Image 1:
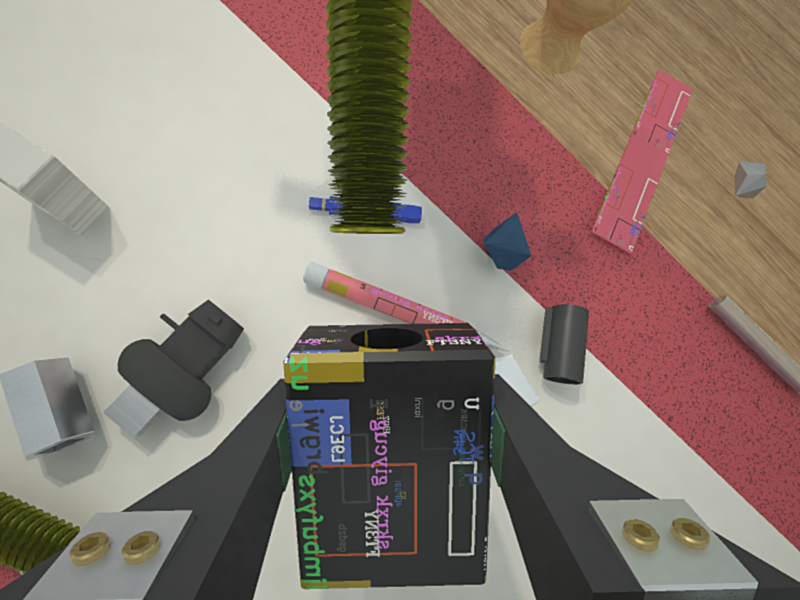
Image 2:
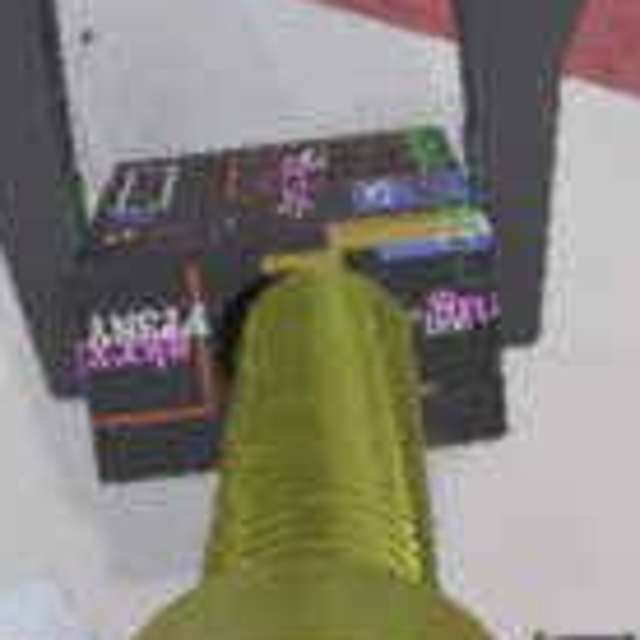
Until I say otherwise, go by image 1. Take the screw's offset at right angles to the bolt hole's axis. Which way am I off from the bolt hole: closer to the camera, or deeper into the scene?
Closer to the camera.
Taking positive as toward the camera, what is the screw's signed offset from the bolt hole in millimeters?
+8.2 mm
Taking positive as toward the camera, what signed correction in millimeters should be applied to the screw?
-8.2 mm
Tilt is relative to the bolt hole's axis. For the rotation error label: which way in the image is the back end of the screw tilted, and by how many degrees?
Right, 2.1°
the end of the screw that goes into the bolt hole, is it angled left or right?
left
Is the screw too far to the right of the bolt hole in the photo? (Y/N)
N
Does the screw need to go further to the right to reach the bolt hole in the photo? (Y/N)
Y
